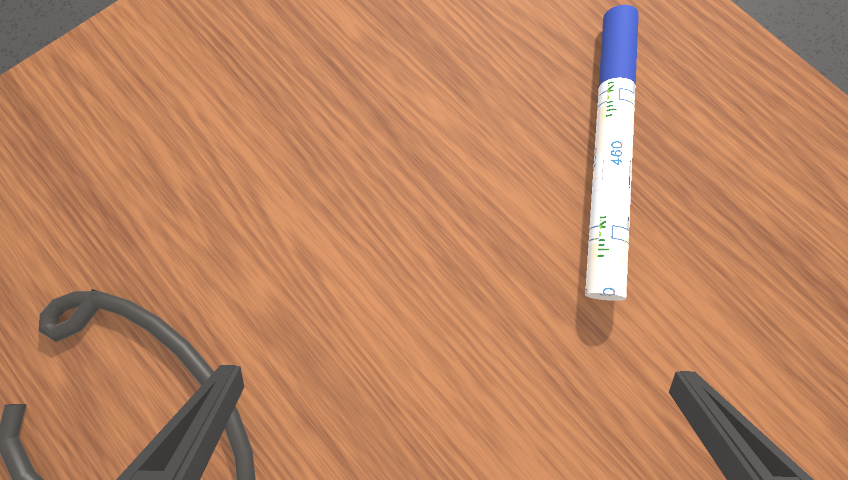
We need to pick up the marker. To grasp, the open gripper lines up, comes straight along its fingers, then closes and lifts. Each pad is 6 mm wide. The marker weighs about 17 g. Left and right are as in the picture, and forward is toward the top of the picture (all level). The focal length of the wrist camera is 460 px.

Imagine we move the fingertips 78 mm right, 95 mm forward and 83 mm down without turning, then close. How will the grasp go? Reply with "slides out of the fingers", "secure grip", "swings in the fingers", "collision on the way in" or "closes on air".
secure grip

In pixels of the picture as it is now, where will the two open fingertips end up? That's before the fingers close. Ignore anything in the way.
[503, 150] and [715, 154]
